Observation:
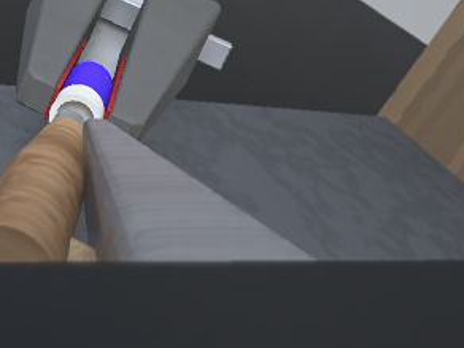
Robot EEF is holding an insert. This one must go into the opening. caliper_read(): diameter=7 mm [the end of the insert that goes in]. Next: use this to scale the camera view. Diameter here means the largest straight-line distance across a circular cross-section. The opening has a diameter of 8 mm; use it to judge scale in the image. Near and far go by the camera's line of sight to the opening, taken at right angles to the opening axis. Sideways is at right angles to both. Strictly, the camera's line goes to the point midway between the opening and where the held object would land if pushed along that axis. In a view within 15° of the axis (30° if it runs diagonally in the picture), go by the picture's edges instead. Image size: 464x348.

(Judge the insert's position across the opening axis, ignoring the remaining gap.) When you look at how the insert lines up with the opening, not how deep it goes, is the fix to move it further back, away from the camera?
Yes
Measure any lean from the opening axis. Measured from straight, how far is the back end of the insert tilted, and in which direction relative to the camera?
3°, toward the camera
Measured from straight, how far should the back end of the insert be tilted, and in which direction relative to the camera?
3°, away from the camera
